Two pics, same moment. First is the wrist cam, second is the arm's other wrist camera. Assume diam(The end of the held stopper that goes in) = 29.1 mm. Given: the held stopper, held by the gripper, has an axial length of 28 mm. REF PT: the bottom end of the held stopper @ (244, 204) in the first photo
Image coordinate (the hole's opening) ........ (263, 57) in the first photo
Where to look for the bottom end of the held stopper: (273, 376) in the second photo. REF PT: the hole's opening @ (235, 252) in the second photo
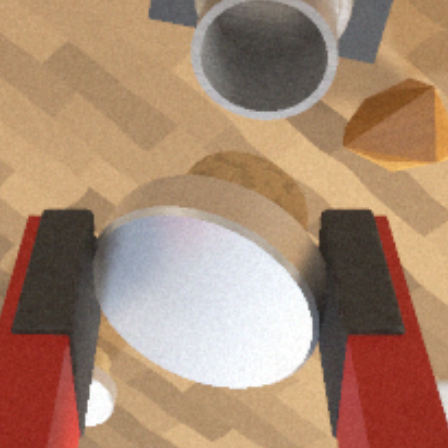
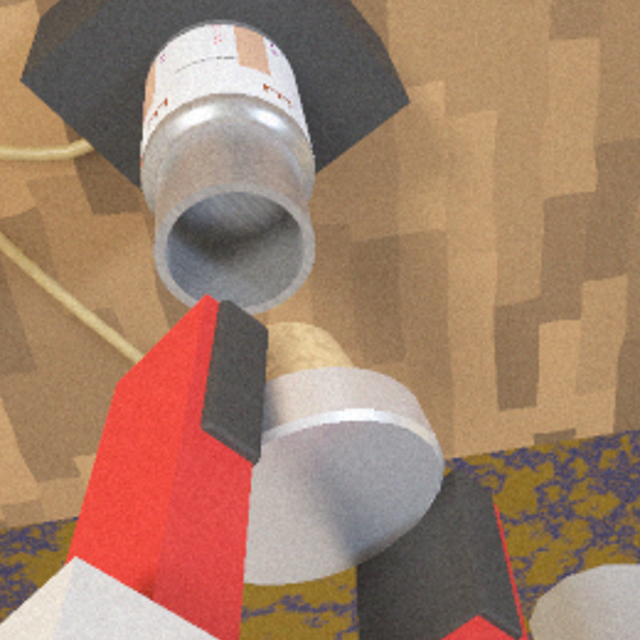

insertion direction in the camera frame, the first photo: [0.15, -0.53, 0.84]
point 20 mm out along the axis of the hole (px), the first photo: (256, 102)
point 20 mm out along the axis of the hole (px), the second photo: (240, 309)
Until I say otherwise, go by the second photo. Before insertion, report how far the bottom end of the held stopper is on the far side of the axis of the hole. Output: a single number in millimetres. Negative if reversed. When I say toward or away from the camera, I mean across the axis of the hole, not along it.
-4.9
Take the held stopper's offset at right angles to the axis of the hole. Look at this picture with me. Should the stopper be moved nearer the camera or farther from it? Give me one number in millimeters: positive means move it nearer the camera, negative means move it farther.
-4.9 mm
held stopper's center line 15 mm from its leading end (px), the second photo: (296, 443)
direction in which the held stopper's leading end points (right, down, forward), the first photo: [0.33, -0.53, 0.78]
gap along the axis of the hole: 46.3 mm
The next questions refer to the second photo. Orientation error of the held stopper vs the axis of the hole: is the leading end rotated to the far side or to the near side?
near side
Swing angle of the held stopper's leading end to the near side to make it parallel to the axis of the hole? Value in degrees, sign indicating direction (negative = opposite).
-6
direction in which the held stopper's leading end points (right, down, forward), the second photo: [-0.26, -0.63, 0.73]
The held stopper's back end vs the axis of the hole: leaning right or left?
right
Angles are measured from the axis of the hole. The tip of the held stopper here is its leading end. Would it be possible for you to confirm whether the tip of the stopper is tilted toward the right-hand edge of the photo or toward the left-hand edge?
It is tilted toward the left-hand edge.
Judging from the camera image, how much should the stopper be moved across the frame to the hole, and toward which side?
4.7 mm toward the left
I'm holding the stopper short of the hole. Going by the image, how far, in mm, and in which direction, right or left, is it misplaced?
4.7 mm, right
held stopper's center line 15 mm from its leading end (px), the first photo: (220, 256)
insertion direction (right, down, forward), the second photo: [-0.10, -0.57, 0.82]
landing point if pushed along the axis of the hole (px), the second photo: (255, 231)
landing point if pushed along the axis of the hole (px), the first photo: (263, 83)
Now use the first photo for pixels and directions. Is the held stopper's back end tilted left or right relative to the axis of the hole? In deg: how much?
left, 11°
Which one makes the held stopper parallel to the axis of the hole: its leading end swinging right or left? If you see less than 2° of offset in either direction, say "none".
left
